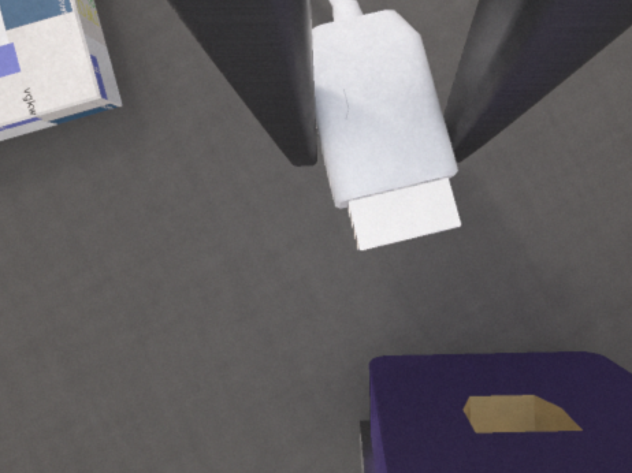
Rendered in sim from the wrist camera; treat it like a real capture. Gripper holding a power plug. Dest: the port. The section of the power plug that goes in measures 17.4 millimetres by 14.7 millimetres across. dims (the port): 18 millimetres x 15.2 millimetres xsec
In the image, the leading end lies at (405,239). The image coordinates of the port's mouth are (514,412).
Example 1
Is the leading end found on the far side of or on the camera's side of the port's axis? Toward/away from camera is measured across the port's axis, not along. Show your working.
Leading end at (405,239), port at (514,412)
Gap along the axis ≈ 32.1 mm
Pushed straight in, it lands at (410,420)
Its miss has a component of 15.3 px towards the camera
Scale that way ≈ 2.37 px/mm
Offset = 15.3 / 2.37 = 6.5 mm
=> camera's side
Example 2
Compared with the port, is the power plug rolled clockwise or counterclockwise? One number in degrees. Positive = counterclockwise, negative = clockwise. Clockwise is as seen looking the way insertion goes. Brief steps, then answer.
Across its leading end, its midline runs from (358,250) to (451,227)
Matched to the port, that would run from (358,250) to (452,227)
So it's rolled about 1° counterclockwise
=> 1
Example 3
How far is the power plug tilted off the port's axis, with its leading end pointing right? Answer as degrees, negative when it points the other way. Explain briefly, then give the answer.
Leading end at (405,239)
30 mm back along its center line: (365,83)
If it were straight, that would be at (400,74)
The difference has a component of 36.9 px left
At about 5.37 px/mm, that's 36.9 / 5.37 = 6.9 mm
Its back end leans asin(6.9 / 30) = 13° that way, so its leading end points right
=> 13
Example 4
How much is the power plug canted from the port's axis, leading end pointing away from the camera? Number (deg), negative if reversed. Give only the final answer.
-4
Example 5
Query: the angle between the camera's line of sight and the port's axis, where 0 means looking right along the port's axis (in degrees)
68
